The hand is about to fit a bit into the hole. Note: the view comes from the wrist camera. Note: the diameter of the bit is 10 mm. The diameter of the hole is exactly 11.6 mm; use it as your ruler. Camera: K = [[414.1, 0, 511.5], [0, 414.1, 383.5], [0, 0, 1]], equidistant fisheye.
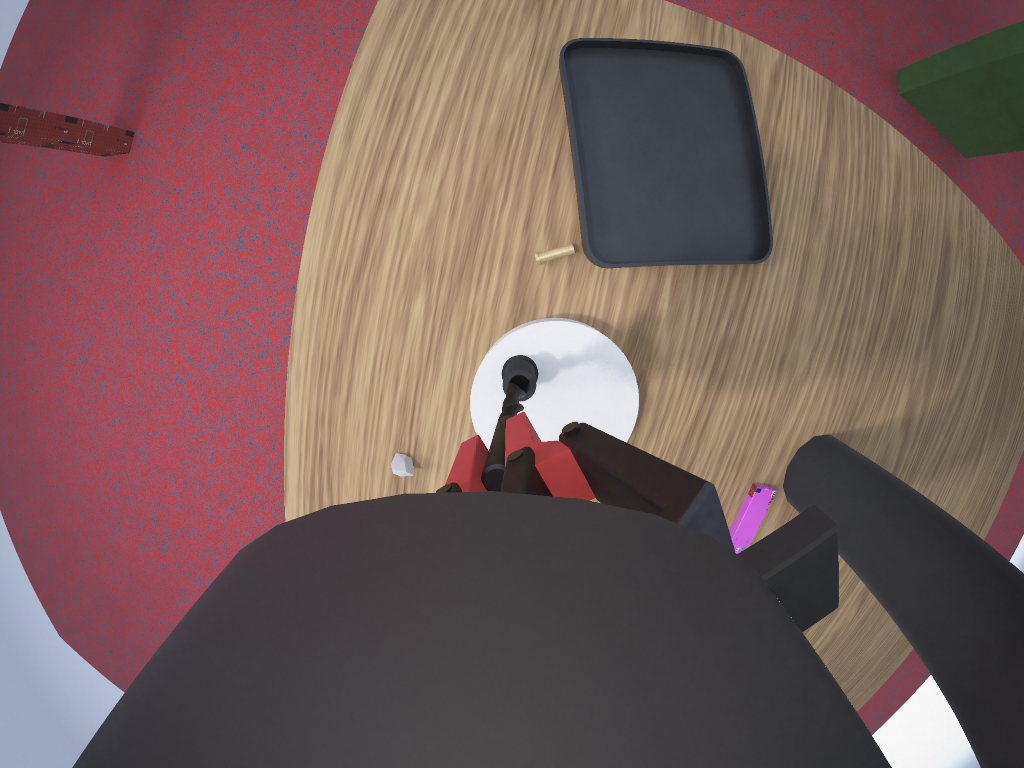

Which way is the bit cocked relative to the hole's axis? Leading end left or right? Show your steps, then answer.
Leading end at [516, 390]
50 mm back along its center line: [510, 419]
If it were straight, that would be at [514, 422]
The difference has a component of 3.8 px left
At about 2.41 px/mm, that's 3.8 / 2.41 = 1.6 mm
Its tail end leans asin(1.6 / 50) = 2° that way, so its leading end points right
Final answer: Right
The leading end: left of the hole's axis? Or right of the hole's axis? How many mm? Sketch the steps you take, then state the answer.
Leading end at [516, 390], hole at [519, 385]
Gap along the axis ≈ 8.8 mm
Pushed straight in, it lands at [516, 386]
Its miss has a component of 2.6 px left
Scale that way ≈ 1.82 px/mm
Offset = 2.6 / 1.82 = 1.4 mm
Final answer: Left, 1.4 mm
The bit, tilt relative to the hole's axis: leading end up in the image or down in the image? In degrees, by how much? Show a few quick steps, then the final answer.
Leading end at [516, 390]
50 mm back along its center line: [510, 419]
If it were straight, that would be at [514, 422]
The difference has a component of 2.5 px up in the image
At about 2.27 px/mm, that's 2.5 / 2.27 = 1.1 mm
Its tail end leans asin(1.1 / 50) = 1° that way, so its leading end points down in the image
Final answer: Down, 1°
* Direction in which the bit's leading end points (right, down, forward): [0.06, -0.23, 0.97]
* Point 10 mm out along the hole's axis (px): [519, 390]
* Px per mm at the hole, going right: 1.8
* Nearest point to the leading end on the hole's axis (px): [519, 390]
